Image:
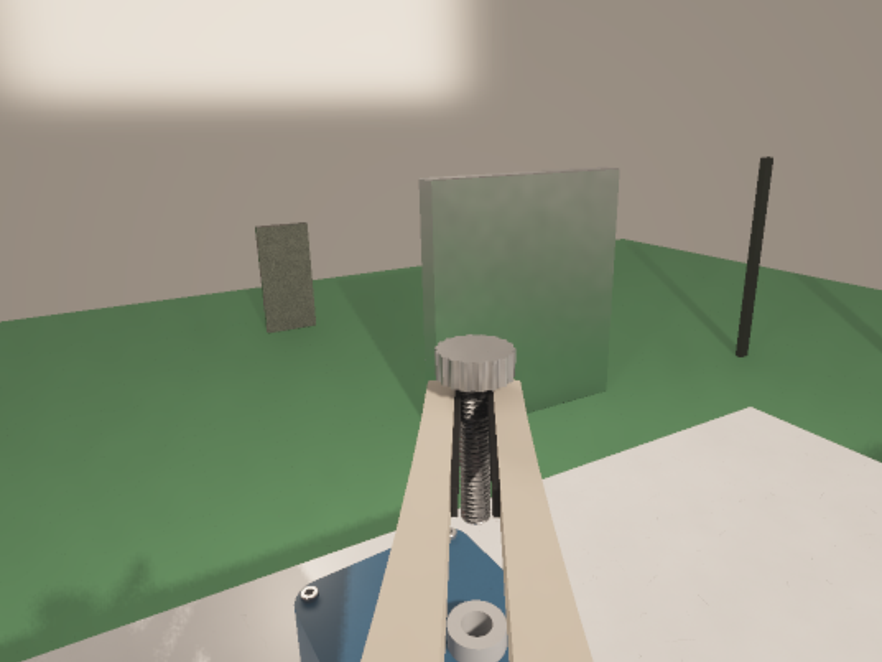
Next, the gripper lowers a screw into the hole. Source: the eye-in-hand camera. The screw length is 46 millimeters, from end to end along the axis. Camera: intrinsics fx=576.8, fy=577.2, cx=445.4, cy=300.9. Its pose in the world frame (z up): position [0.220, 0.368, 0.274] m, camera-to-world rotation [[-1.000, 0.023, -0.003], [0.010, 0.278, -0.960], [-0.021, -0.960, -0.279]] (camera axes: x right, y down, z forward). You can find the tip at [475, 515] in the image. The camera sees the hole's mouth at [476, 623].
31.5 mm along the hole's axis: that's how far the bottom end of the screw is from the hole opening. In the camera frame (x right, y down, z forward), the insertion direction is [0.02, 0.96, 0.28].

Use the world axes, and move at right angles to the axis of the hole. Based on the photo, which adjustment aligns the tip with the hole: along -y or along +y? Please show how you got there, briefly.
Move right ≈ 0.1 mm, along [-1.00, 0.05, 0.00]
Move to the far side ≈ -3.2 mm, along [-0.05, -1.00, 0.00]
y: 0.1 × 0.05 + -3.2 × -1.0 = 3.2 mm
Final answer: +y

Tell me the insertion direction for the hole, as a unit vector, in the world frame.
[0.00, 0.00, -1.00]

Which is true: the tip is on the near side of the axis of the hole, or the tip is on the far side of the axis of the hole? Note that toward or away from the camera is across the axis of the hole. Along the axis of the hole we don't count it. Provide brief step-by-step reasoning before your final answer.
Tip at [475, 515], hole at [476, 623]
Gap along the axis ≈ 31.5 mm
Pushed straight in, it lands at [476, 614]
Its miss has a component of 9.5 px to the far side
Scale that way ≈ 2.97 px/mm
Offset = 9.5 / 2.97 = 3.2 mm
Final answer: far side

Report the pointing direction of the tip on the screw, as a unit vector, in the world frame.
[0.00, 0.00, -1.00]
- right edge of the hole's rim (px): [492, 623]
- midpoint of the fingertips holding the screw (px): [474, 389]
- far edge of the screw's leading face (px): [475, 506]
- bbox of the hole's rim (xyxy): [460, 610, 492, 636]
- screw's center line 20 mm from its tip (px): [475, 447]
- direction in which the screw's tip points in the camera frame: [0.02, 0.96, 0.28]
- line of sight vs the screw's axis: 54°
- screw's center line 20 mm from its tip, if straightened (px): [474, 447]
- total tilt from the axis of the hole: 0°
